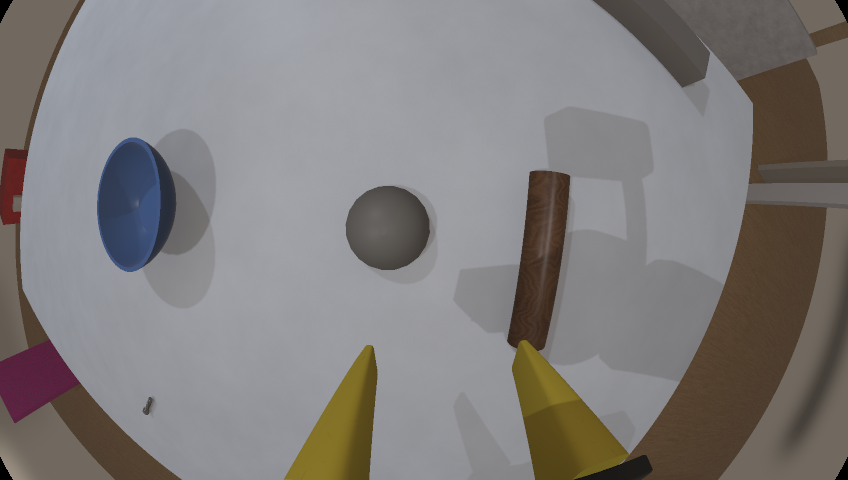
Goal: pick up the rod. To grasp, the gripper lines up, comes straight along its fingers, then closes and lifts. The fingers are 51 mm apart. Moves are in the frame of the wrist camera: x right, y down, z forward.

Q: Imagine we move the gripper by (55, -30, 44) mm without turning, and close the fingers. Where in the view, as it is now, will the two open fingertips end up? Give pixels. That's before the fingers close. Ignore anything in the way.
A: (499, 265) and (587, 262)

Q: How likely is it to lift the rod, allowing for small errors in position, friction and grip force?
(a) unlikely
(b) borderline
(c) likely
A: b

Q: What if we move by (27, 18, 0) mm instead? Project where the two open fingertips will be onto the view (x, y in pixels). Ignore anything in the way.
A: (451, 402) and (573, 387)

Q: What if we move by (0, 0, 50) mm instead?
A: (390, 322) and (488, 320)

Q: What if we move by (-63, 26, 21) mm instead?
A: (262, 380) and (360, 390)

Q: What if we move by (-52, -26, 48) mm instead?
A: (293, 271) and (387, 272)

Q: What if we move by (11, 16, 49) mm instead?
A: (412, 351) and (507, 347)

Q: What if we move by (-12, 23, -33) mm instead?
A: (325, 462) and (499, 463)

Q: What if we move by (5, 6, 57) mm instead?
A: (401, 329) and (493, 326)
